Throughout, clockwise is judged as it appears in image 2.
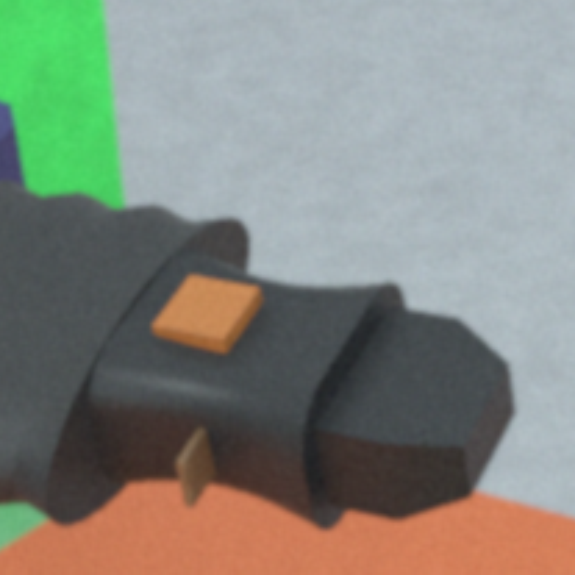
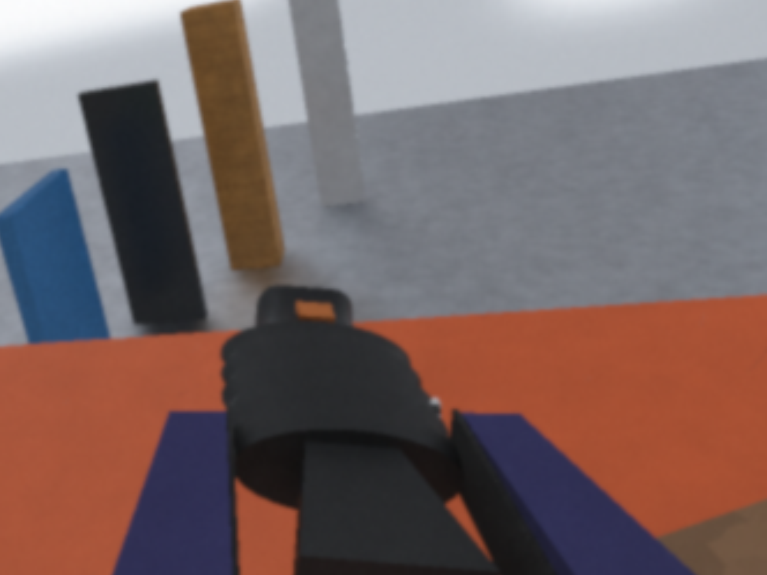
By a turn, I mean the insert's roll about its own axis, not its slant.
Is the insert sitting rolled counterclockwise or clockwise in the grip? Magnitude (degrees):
4.7° clockwise

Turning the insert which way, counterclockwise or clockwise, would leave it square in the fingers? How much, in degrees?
4.7° counterclockwise
